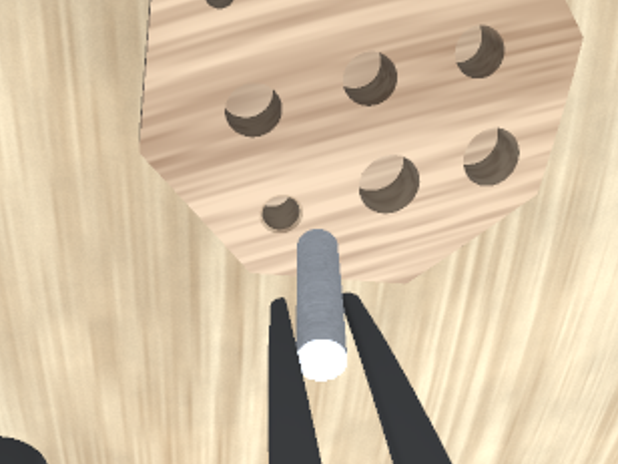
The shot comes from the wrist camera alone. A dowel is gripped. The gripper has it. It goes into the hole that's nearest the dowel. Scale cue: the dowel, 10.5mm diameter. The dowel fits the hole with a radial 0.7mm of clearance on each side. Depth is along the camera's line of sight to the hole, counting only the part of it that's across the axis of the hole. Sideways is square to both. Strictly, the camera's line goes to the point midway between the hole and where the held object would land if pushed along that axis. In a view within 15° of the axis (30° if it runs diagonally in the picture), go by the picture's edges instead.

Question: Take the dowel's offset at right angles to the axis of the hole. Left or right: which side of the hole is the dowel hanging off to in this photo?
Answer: right
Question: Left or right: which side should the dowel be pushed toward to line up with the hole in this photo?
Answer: left
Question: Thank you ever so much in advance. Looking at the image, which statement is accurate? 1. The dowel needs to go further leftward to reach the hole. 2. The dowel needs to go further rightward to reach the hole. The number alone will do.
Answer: 1
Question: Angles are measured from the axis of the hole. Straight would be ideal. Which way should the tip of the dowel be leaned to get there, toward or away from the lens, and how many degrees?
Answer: Toward the lens, 5°
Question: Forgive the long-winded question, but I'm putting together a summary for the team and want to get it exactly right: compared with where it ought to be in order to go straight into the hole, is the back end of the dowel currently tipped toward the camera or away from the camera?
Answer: Toward
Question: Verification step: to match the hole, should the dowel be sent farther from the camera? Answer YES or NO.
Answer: YES
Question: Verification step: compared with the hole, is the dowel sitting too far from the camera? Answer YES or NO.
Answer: NO
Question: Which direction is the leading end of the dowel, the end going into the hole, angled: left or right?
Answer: right
